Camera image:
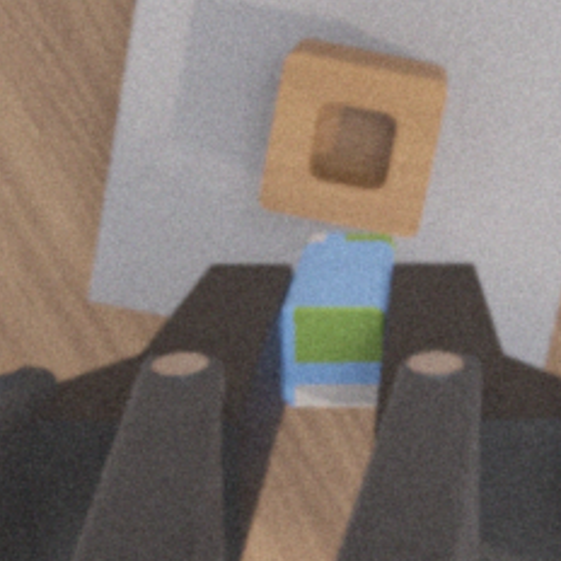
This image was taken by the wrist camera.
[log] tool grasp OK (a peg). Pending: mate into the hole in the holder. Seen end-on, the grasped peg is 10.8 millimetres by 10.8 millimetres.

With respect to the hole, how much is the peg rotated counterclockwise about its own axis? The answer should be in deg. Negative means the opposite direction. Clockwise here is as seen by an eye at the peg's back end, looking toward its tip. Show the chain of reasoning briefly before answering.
Across its tip, its midline runs from (310, 275) to (391, 274)
Matched to the hole, that would run from (311, 267) to (390, 282)
So it's rolled about 12° counterclockwise
=> 12

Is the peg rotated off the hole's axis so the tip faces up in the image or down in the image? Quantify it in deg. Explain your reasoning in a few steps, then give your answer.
Tip at (351, 274)
20 mm back along its center line: (337, 336)
If it were straight, that would be at (338, 337)
The difference has a component of 0.7 px up in the image
At about 8.93 px/mm, that's 0.7 / 8.93 = 0.1 mm
Its back end leans asin(0.1 / 20) = 0° that way
=> 0°

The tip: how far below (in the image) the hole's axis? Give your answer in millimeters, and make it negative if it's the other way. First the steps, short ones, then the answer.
Tip at (351, 274), hole at (352, 146)
Gap along the axis ≈ 40.3 mm
Pushed straight in, it lands at (369, 188)
Its miss has a component of 41.5 px down in the image
Scale that way ≈ 6.35 px/mm
Offset = 41.5 / 6.35 = 6.5 mm
=> 6.5

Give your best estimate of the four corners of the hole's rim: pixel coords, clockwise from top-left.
(320, 99), (400, 115), (384, 192), (305, 177)

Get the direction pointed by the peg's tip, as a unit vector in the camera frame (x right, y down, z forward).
[0.00, -0.18, 0.98]

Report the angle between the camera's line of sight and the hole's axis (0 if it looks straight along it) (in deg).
14°

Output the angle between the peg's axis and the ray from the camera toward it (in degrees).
19°
